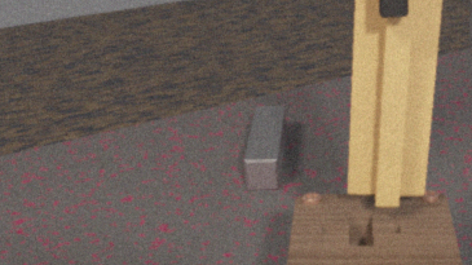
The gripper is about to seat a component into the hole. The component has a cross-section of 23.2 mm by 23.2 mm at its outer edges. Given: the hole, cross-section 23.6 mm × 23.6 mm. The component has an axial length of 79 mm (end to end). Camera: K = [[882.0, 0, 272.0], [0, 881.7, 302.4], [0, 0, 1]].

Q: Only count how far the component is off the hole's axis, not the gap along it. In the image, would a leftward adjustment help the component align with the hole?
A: Yes
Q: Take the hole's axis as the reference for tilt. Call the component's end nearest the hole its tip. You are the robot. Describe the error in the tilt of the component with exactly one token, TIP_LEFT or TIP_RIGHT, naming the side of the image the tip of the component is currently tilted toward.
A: TIP_LEFT
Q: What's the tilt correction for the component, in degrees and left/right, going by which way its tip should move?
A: 3° right
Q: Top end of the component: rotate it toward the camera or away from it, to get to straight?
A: Away
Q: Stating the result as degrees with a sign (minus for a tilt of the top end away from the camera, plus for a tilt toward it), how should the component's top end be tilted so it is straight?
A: -2°
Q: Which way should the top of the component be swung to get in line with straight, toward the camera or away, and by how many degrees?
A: Away from the camera, 2°
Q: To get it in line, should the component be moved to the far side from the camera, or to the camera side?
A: To the camera side, 11.5 mm.
